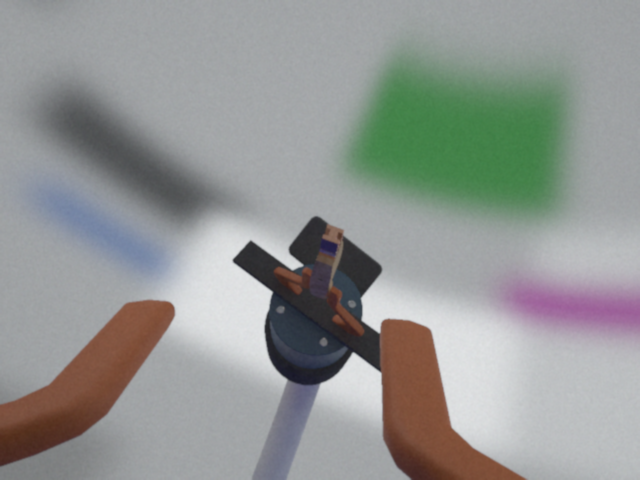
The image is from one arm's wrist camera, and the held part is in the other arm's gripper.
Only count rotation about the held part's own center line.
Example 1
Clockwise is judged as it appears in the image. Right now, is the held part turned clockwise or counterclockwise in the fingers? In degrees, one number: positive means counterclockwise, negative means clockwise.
16
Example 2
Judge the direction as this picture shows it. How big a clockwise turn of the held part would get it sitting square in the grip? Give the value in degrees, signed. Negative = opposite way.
16
